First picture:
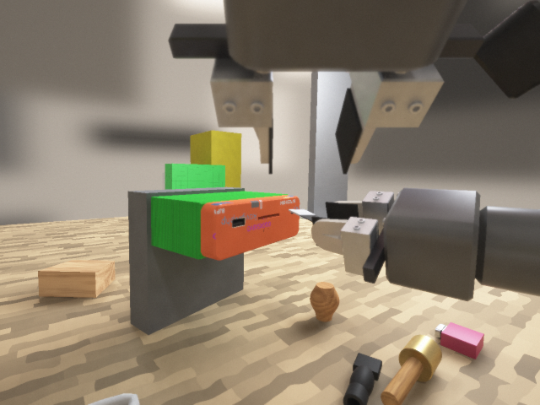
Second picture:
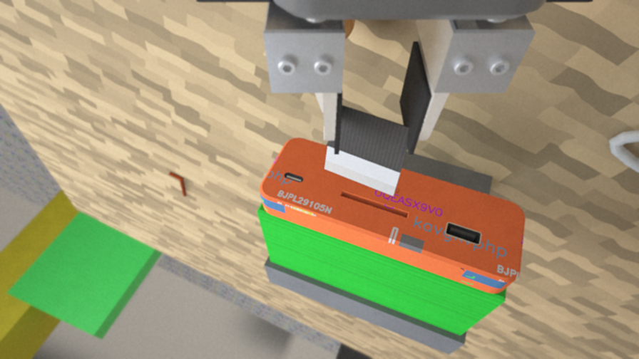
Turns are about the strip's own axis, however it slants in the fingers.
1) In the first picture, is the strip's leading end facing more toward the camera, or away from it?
away
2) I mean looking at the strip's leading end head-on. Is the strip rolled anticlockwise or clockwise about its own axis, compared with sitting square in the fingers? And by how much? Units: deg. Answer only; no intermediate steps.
27.9° anticlockwise
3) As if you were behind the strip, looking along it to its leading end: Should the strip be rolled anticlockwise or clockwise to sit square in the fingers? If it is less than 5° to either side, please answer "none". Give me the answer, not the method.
anticlockwise
